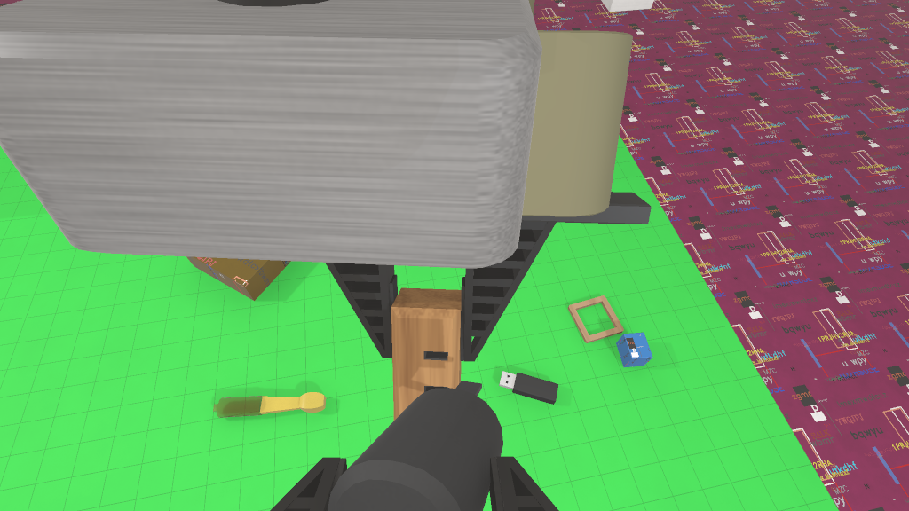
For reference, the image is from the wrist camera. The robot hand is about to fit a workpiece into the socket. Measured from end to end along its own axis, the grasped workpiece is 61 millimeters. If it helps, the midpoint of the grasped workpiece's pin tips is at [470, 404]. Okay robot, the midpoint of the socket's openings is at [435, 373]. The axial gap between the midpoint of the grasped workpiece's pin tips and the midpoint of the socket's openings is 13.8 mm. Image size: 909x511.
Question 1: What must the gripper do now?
Swing the workpiece's rear end 13 degrees right and 11 degrees to the far side, pivoting on its leading end. Move the workpiece 1.2 cm left and 0.1 cm to the near side. Then slide it straight in.
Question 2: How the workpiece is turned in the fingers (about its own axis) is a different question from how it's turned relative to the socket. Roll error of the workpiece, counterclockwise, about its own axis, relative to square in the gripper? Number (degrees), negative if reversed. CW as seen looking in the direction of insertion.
-2
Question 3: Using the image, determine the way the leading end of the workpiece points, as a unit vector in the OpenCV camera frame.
[0.26, -0.06, 0.96]
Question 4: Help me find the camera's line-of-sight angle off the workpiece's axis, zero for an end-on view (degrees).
25 degrees
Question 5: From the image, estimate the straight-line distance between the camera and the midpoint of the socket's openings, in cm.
15.4 cm
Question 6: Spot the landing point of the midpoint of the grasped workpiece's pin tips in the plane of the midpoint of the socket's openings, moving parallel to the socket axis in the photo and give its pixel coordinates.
[471, 380]
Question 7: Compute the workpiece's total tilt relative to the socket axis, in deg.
17 degrees
